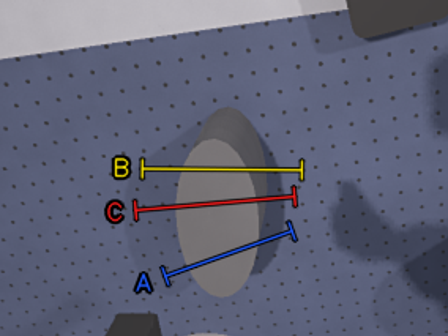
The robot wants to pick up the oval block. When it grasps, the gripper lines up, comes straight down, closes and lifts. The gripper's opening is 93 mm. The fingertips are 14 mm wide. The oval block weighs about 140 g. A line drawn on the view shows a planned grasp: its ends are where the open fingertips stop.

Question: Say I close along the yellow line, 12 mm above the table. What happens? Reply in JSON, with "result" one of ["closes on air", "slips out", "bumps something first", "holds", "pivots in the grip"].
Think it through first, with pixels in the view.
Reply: Open fingertips: (142, 168) and (301, 170)
Way in: clear.
The fingers overlap it by 32 mm from their tips.
Width at the pads: 43 mm
Once gripped, the pads press on it head-on.
Weight: about 140 g
Center of mass: (224, 204), 18 mm horizontally from the middle of where it's gripped
The pads can hold that.
Answer: {"result": "holds"}
